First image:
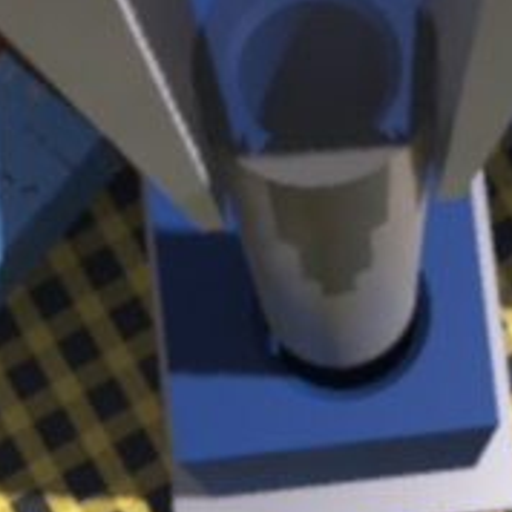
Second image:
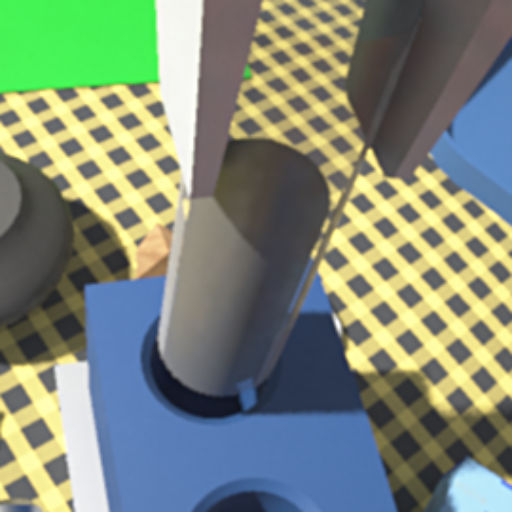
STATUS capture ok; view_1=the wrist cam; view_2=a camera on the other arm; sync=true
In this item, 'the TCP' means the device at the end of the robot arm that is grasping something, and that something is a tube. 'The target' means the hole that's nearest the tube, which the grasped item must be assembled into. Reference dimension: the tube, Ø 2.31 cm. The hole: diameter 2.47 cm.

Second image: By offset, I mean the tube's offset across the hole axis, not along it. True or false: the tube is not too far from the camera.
True
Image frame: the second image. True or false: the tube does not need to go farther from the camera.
False
